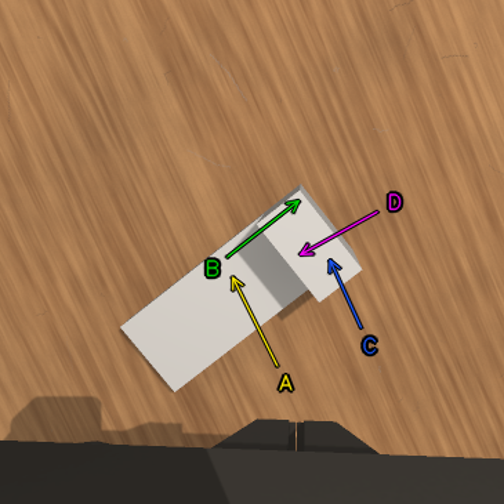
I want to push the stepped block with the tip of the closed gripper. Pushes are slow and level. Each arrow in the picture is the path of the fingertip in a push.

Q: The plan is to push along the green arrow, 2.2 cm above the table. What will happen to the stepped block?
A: It slides, and turns clockwise by about 20° (seen from above).
